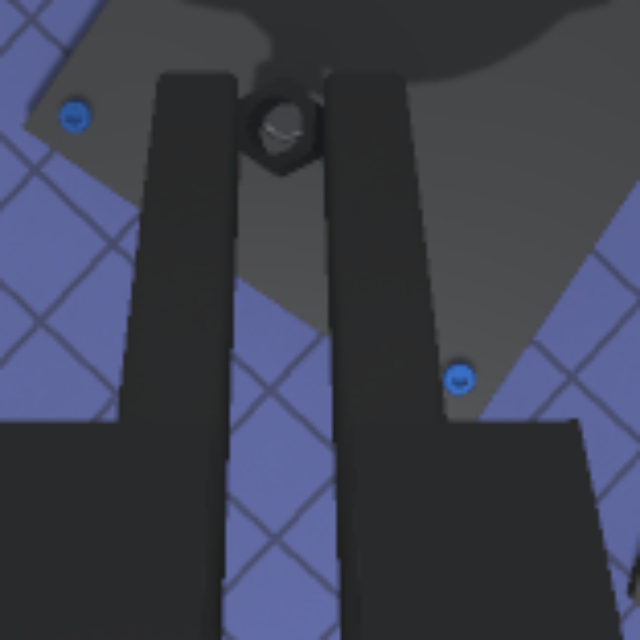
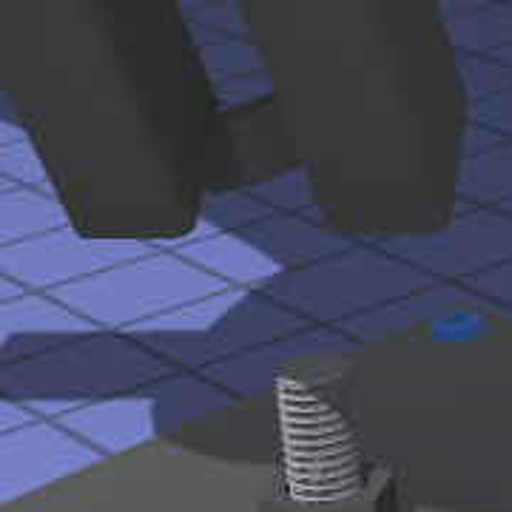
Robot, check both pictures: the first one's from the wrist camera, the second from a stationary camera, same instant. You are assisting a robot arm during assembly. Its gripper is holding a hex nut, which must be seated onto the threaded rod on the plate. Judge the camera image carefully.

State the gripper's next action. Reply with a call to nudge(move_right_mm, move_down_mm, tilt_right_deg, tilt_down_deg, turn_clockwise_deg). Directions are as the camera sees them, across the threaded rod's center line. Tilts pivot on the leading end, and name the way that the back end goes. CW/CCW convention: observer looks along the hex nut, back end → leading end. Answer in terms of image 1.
nudge(-0.2, -3.1, 18, 7, 0)
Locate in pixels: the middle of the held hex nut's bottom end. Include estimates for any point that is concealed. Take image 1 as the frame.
(287, 131)
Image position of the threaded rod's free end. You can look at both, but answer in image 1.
(285, 112)
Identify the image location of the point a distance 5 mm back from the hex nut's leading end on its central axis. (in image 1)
(274, 125)
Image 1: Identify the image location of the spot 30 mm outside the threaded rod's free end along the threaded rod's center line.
(286, 99)
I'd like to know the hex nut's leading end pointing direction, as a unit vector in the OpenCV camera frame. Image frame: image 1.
[0.30, 0.17, 0.94]
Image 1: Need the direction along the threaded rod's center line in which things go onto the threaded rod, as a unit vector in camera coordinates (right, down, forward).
[0.00, 0.05, 1.00]
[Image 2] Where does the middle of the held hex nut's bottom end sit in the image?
(278, 168)
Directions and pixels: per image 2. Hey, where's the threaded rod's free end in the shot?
(311, 367)
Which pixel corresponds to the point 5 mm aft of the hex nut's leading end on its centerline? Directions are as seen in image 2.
(253, 106)
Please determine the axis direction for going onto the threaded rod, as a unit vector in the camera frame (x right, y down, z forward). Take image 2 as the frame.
[0.07, 0.93, 0.37]
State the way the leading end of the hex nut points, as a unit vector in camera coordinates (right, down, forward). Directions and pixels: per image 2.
[0.35, 0.92, 0.19]
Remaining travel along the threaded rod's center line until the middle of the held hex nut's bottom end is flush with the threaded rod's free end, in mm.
17.6 mm
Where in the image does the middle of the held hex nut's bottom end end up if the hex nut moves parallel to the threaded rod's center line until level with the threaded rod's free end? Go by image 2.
(304, 383)
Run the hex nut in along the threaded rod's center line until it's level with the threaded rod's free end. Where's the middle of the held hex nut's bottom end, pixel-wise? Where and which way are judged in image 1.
(287, 136)
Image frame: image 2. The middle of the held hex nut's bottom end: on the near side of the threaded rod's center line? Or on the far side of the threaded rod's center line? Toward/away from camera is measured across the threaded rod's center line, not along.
Near side
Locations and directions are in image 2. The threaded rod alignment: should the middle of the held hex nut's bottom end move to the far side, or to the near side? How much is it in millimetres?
Far side, 3.0 mm
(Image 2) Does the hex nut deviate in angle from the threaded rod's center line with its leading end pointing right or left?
Right
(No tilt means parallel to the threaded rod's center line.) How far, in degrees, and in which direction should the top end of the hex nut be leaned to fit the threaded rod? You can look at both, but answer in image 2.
15° to the right
